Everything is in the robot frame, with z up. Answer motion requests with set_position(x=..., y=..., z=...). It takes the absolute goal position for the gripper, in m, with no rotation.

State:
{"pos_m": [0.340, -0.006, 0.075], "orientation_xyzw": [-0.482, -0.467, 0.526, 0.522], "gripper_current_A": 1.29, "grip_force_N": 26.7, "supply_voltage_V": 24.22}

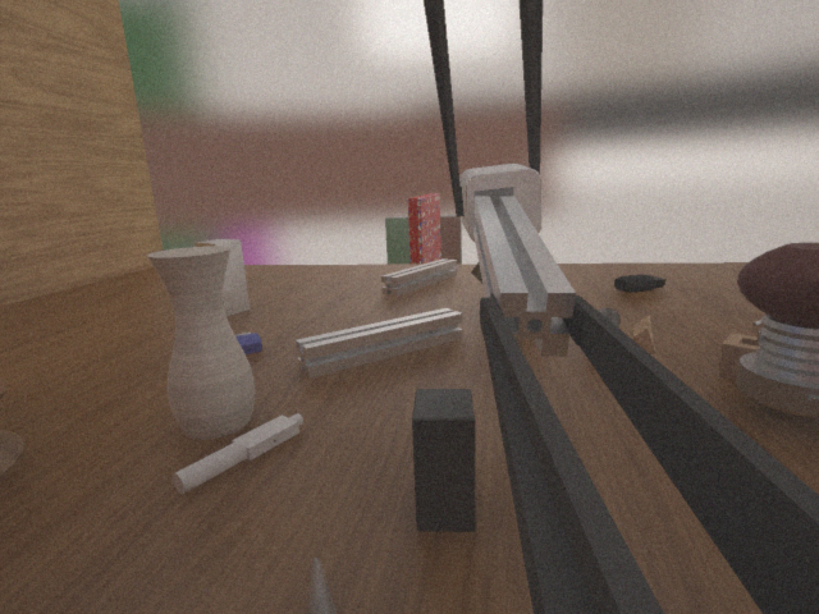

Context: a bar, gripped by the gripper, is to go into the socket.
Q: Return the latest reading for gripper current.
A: 1.29 A
